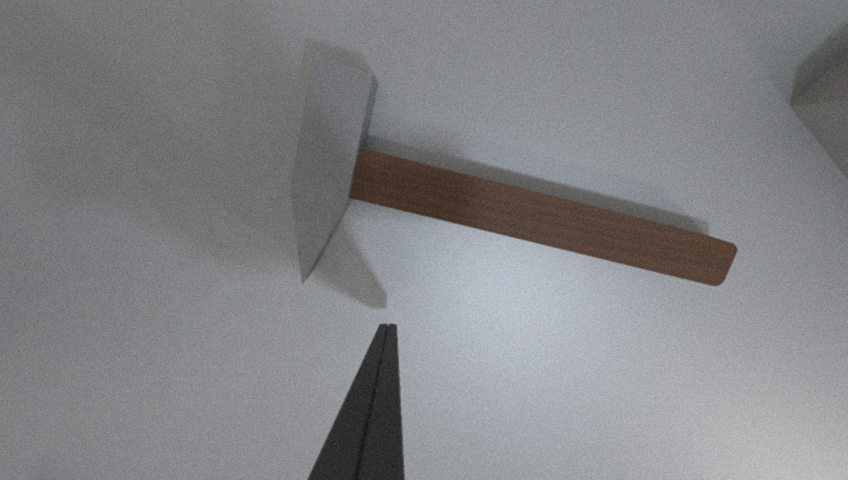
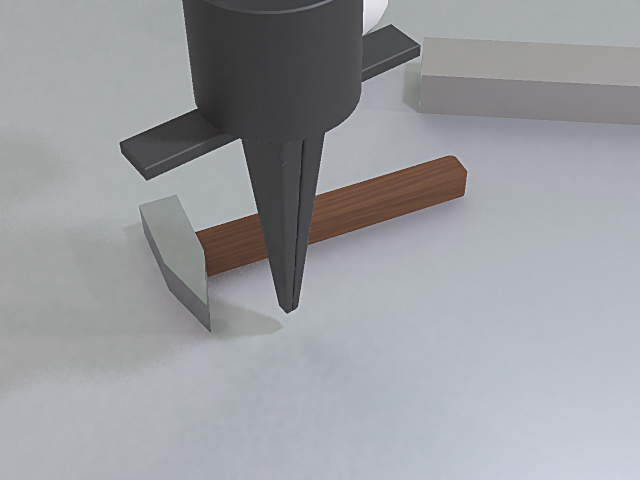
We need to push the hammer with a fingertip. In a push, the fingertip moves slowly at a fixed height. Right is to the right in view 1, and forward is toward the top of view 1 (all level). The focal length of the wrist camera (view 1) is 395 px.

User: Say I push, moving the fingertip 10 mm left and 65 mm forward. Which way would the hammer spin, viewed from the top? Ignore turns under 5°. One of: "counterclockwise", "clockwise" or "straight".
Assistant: straight

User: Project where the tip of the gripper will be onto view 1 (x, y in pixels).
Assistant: (356, 166)

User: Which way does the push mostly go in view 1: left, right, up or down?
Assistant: up
